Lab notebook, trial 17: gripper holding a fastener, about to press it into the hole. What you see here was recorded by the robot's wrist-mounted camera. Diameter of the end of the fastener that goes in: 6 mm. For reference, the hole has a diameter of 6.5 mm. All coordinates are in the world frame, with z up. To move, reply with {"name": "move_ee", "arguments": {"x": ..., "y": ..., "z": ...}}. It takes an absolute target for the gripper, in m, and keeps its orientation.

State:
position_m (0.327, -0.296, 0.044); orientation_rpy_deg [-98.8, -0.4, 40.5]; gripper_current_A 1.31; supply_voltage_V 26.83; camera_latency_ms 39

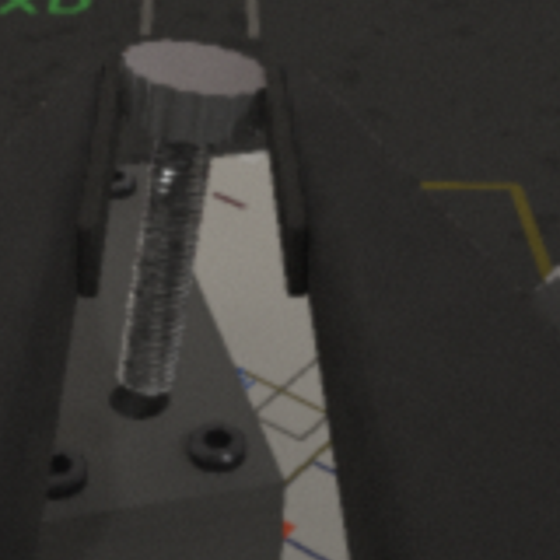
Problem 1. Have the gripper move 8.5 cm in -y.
{"name": "move_ee", "arguments": {"x": 0.327, "y": -0.381, "z": 0.044}}
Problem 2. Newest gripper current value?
1.31 A
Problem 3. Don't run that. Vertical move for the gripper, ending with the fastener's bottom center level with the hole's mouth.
{"name": "move_ee", "arguments": {"x": 0.327, "y": -0.296, "z": 0.039}}
